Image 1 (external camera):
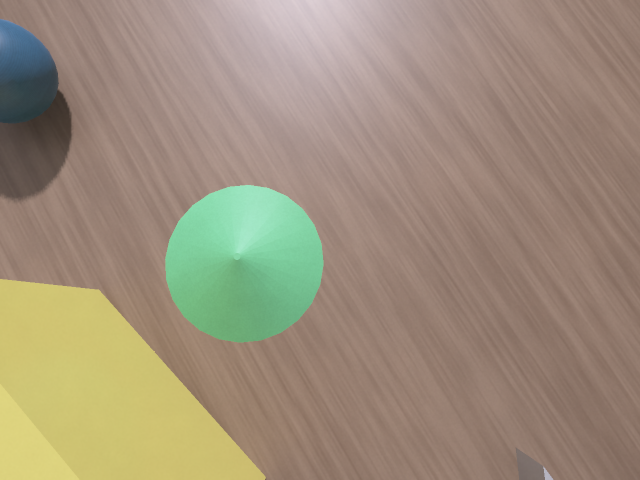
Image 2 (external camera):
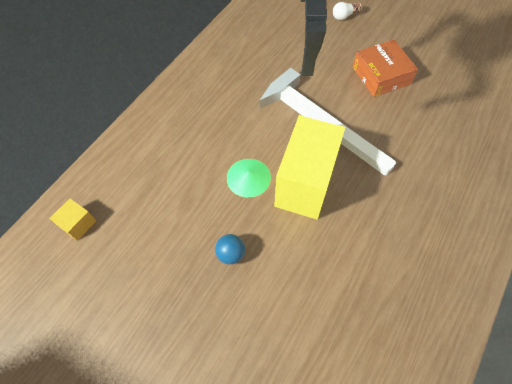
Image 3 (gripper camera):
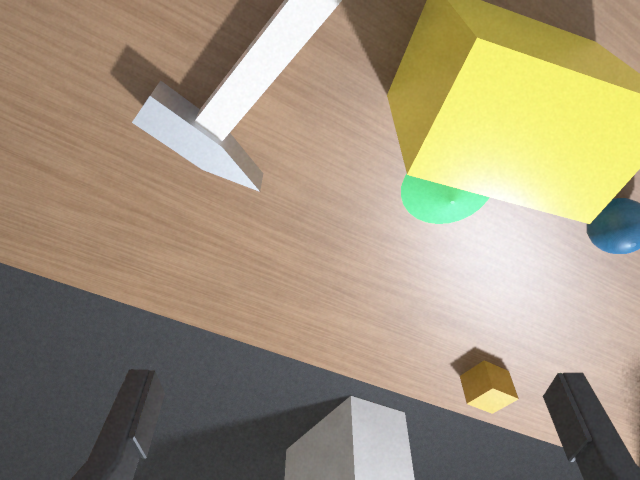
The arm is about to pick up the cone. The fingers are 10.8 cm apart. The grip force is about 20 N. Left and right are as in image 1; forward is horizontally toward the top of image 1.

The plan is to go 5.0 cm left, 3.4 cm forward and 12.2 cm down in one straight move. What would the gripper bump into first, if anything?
The block
